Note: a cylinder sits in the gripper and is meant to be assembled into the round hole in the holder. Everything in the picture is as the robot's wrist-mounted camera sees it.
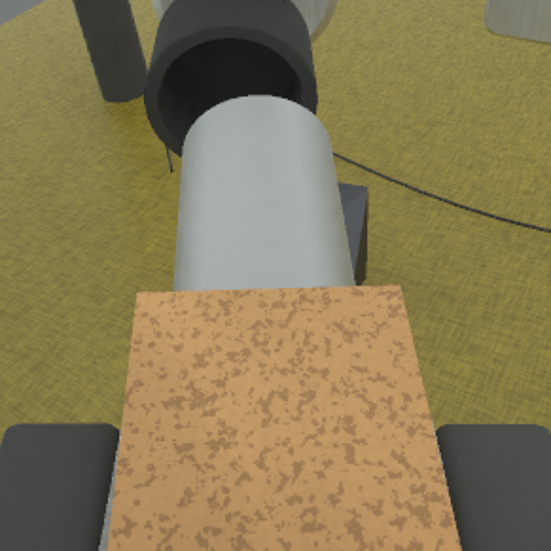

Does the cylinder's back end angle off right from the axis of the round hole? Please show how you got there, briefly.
Tip at [257, 155]
50 mm back along its center line: [269, 393]
If it were straight, that would be at [260, 376]
The difference has a component of 10.1 px right
At about 7.37 px/mm, that's 10.1 / 7.37 = 1.4 mm
Its back end leans asin(1.4 / 50) = 2° that way, so its tip points left
Final answer: yes

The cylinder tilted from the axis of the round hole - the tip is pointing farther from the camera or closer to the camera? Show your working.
If it were straight, the cylinder would be seen about 36° from end-on
It's seen about 41° from end-on
Its back end leans 41 - 36 = 5° farther from the camera, so its tip points closer to the camera
Final answer: closer
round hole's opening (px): [231, 102]
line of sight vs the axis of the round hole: 32 degrees
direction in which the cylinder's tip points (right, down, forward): [-0.03, -0.59, 0.81]

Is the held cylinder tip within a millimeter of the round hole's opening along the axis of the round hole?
no
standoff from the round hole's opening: 18.6 mm
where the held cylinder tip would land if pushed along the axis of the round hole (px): [256, 102]
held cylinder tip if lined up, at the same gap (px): [228, 155]
